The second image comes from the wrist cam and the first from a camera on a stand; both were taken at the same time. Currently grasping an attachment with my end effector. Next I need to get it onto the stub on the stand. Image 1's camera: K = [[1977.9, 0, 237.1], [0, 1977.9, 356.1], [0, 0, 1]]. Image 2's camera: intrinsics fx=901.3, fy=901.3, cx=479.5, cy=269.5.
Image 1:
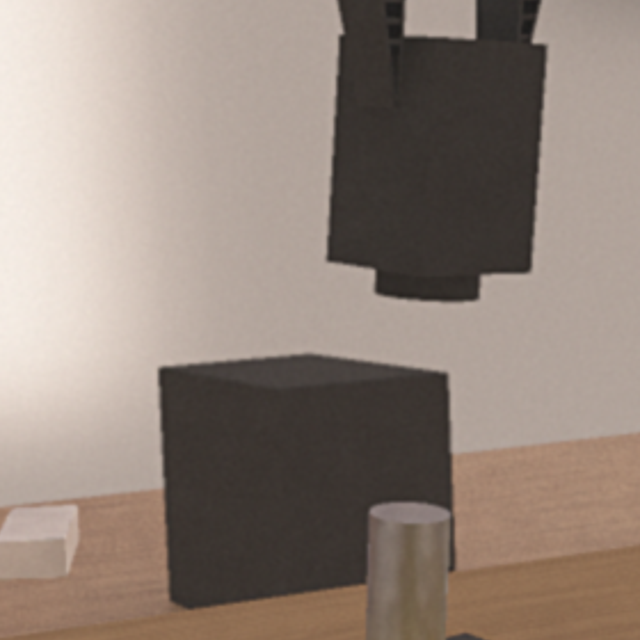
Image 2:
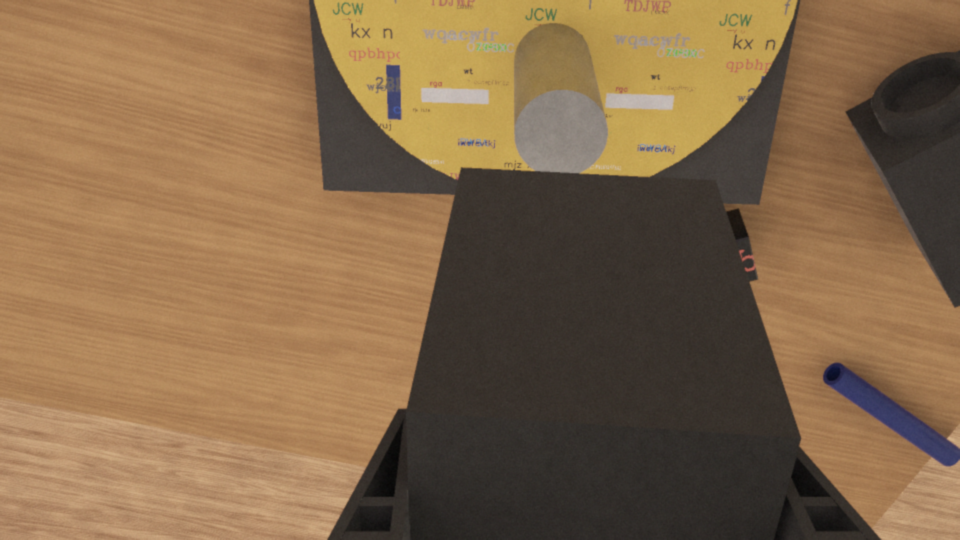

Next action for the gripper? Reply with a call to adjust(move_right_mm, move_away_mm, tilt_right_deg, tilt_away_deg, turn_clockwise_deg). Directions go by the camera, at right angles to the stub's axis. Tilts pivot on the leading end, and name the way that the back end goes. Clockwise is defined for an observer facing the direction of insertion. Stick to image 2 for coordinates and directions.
adjust(-0.6, 3.3, 3, 0, 0)
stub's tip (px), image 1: (410, 512)
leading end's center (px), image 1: (426, 296)
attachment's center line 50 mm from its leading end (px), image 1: (437, 122)
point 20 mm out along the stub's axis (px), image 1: (412, 447)
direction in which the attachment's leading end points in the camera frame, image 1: [-0.05, 0.99, 0.14]
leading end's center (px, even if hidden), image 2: (577, 248)
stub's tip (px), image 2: (560, 134)
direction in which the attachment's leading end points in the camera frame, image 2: [0.08, -0.52, 0.85]
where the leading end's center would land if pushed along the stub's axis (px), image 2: (562, 122)
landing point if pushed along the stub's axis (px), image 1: (417, 515)
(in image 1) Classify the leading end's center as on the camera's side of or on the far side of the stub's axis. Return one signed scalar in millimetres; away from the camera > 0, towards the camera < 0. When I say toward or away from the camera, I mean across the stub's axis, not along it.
-2.5
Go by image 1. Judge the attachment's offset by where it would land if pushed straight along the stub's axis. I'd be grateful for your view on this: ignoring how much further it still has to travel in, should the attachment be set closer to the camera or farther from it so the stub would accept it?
farther
